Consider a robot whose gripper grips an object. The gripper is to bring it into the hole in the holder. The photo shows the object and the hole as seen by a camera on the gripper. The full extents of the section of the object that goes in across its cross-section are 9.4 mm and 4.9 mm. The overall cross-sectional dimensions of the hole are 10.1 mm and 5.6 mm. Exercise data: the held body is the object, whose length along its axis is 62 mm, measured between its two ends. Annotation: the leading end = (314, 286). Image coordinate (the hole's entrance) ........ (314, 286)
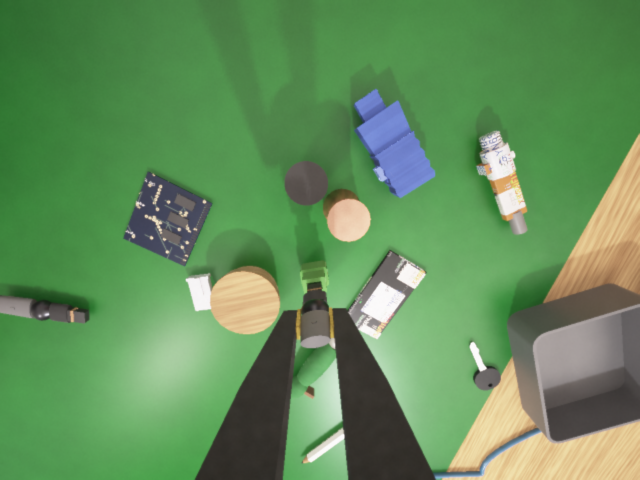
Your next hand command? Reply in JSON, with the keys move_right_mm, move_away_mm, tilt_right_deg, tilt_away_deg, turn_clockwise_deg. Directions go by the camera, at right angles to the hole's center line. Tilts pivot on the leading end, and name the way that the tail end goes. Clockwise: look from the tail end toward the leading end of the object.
{"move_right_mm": 0.0, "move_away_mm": -0.1, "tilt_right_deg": 0, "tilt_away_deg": 0, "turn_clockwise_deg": 0}

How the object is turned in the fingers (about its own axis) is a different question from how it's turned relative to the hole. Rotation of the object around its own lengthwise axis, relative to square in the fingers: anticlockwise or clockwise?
anticlockwise

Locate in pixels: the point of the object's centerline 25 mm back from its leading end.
(314, 304)

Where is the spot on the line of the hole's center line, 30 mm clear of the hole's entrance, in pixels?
(314, 307)

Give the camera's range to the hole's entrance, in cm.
20.2 cm

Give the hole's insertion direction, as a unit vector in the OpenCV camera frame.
[-0.03, -0.28, 0.96]

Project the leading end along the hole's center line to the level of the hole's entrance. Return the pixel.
(314, 286)
